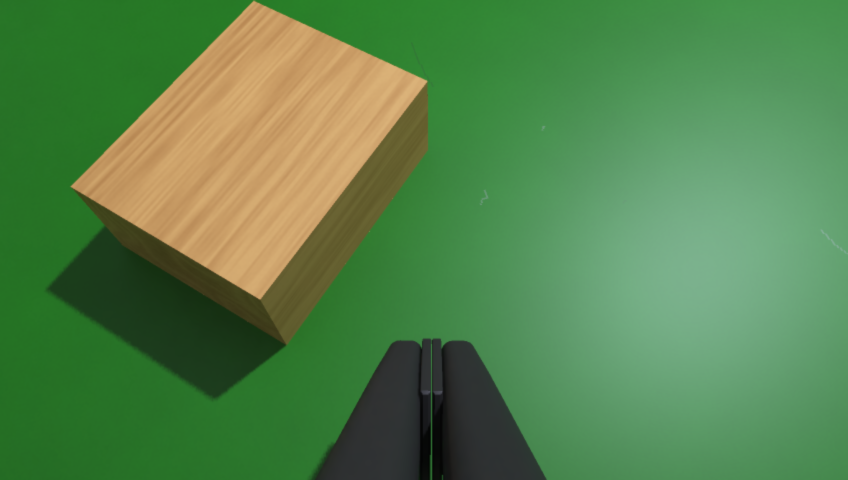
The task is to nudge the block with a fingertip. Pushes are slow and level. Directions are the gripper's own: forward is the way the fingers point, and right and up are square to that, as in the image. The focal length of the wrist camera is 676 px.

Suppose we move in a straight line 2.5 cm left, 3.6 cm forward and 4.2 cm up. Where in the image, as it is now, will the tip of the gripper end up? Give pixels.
[330, 157]

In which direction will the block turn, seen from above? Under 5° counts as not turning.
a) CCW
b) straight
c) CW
a

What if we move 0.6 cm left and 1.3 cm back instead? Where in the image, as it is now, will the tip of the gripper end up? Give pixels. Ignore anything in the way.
[398, 406]

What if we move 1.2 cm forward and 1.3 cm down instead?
[431, 408]

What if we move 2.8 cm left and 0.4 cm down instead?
[298, 395]

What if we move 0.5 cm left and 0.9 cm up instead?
[406, 335]

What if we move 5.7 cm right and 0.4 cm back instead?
[712, 387]
